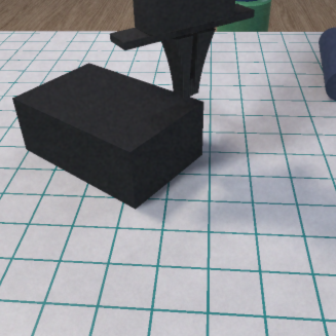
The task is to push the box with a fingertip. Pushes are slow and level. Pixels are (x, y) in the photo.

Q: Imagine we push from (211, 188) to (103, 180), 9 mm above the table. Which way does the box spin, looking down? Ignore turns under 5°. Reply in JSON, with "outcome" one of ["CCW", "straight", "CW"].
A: {"outcome": "CW"}
